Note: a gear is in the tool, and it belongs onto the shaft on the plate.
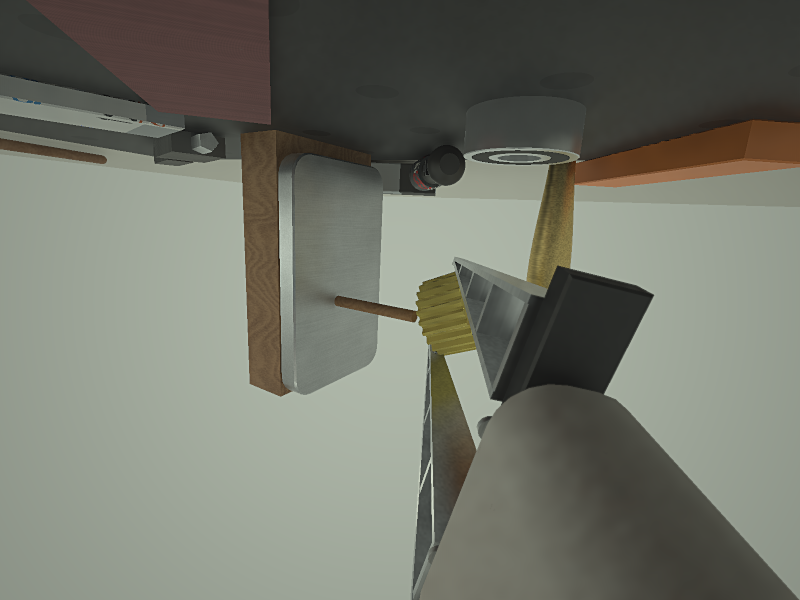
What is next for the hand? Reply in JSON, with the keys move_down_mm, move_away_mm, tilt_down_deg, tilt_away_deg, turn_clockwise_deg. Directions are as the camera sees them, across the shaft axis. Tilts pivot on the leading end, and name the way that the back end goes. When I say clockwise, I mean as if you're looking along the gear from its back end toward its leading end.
{"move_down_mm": 1.7, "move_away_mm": 1.3, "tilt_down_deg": 23, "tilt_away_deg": 4, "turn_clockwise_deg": 0}

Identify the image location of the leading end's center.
(436, 317)

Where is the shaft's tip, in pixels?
(414, 316)

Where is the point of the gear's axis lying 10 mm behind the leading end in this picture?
(455, 312)

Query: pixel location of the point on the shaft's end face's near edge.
(411, 316)

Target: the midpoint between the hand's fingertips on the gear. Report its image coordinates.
(445, 301)

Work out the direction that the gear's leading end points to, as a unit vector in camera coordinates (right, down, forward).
[-0.82, 0.25, 0.52]

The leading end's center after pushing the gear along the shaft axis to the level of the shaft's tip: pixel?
(414, 313)

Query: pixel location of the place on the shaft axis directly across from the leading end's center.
(437, 321)

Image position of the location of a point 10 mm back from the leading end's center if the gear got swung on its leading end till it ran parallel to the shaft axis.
(455, 321)
